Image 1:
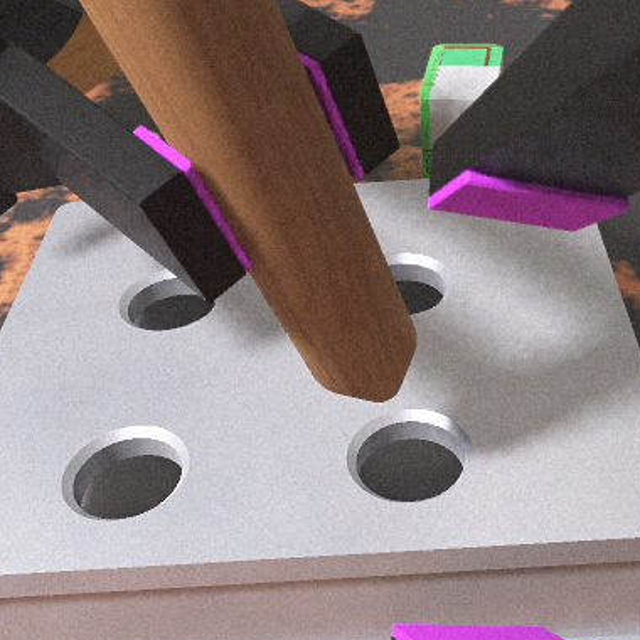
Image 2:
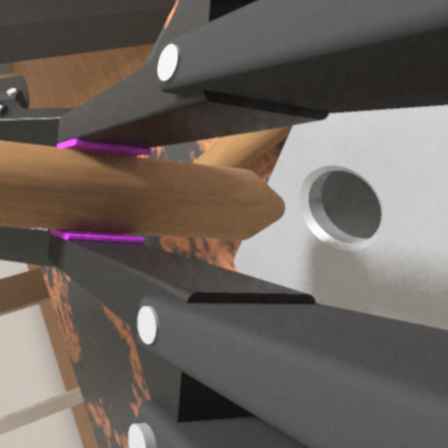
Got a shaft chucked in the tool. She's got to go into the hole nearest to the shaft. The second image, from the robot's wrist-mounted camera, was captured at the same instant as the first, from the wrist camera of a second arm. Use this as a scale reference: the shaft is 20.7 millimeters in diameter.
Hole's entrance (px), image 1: [409, 453]
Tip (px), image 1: [382, 385]
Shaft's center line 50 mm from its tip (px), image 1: [285, 200]
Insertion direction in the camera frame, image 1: [0.05, 0.72, 0.69]
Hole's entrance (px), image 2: [337, 208]
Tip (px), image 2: [274, 207]
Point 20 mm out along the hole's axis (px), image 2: [288, 223]
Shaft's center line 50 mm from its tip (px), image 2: [122, 194]
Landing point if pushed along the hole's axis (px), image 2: [333, 190]
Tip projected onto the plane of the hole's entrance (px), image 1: [390, 467]
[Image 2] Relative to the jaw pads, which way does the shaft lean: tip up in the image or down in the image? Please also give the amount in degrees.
0°
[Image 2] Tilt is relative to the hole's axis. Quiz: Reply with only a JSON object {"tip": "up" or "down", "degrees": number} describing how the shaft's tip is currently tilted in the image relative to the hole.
{"tip": "down", "degrees": 17}
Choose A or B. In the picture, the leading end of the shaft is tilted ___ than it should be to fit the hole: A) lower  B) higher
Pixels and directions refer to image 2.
A
